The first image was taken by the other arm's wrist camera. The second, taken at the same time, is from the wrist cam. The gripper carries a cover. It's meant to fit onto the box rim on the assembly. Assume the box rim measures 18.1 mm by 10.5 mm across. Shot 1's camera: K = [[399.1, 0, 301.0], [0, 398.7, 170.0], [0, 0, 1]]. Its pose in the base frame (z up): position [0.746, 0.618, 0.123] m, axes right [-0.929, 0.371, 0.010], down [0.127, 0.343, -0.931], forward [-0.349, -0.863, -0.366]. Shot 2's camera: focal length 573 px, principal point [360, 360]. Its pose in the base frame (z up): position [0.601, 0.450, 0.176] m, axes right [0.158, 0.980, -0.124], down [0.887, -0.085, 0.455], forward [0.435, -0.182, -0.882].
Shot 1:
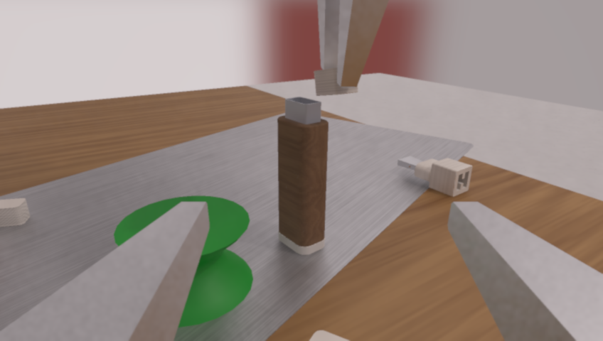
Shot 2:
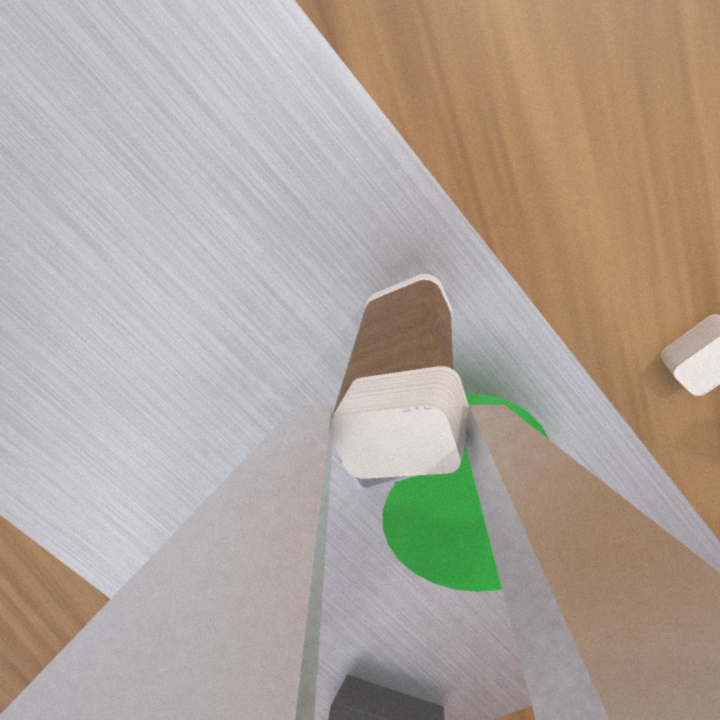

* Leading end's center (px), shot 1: [336, 94]
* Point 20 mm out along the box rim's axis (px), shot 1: [303, 59]
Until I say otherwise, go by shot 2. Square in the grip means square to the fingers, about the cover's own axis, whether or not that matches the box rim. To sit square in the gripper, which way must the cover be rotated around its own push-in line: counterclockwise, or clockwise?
It must be rotated clockwise, by 20 degrees.
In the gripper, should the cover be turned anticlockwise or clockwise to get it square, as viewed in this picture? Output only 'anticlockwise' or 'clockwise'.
clockwise
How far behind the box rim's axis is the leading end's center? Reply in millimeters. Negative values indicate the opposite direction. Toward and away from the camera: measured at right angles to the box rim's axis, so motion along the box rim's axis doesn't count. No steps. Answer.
-16.6
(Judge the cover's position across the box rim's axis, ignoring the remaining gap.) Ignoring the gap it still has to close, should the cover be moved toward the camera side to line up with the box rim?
No
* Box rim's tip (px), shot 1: [302, 100]
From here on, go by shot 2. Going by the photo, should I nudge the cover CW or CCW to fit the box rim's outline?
Nudge it 7° CCW.
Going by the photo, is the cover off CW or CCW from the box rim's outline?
It's off 7° CW.
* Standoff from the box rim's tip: 3.4 mm
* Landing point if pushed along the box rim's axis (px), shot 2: [410, 393]
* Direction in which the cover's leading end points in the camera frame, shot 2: [0.30, -0.50, 0.81]
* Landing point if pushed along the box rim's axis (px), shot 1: [336, 100]
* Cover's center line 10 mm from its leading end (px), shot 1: [335, 73]
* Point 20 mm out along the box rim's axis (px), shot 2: [378, 532]
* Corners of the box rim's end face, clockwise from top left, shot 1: [283, 98], [299, 96], [322, 102], [306, 104]
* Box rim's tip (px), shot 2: [387, 461]
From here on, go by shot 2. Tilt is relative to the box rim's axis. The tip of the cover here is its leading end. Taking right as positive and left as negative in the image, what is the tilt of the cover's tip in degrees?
10°
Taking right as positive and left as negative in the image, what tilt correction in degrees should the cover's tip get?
-10°
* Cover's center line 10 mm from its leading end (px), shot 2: [396, 435]
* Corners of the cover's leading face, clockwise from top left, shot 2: [346, 379], [456, 363], [475, 427], [369, 437]
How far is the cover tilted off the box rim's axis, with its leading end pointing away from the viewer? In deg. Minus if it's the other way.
-5
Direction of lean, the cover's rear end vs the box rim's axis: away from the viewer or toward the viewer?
Away
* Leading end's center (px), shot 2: [410, 402]
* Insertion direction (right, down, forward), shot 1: [-0.01, 0.93, 0.37]
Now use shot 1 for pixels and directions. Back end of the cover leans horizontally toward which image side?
Left
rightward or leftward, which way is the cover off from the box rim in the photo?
rightward
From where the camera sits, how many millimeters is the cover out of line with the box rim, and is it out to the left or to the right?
16.8 mm, to the right
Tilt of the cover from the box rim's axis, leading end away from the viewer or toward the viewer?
Toward
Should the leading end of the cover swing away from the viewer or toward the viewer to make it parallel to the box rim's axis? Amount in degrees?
Away, 9°
